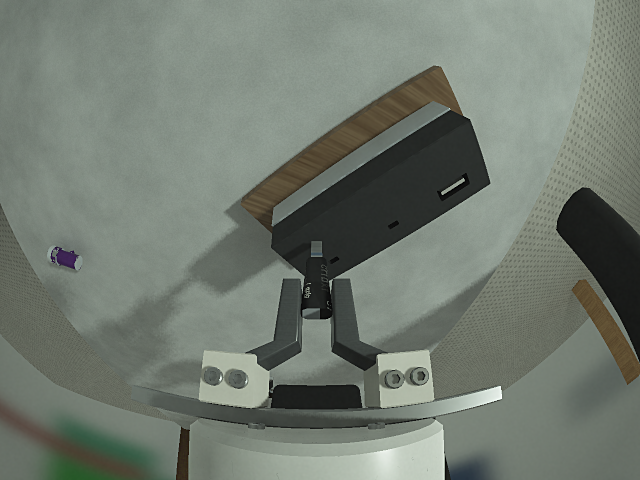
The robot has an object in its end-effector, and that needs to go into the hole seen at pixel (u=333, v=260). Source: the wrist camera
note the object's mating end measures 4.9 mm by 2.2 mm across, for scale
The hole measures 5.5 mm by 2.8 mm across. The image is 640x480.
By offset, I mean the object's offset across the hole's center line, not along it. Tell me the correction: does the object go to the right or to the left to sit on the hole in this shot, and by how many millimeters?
To the right, 6.9 millimeters

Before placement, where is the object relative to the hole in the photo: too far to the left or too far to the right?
It's too far to the left.

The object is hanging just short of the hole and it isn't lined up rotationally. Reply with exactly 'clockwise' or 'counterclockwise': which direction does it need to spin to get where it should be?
counterclockwise

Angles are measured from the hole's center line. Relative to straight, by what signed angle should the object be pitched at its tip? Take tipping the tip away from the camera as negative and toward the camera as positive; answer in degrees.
-2°

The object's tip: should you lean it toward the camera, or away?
away

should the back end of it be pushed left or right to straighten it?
right

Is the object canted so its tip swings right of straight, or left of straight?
Right

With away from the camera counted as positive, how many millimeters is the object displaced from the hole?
-14.8 mm

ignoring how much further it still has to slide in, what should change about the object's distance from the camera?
make it farther
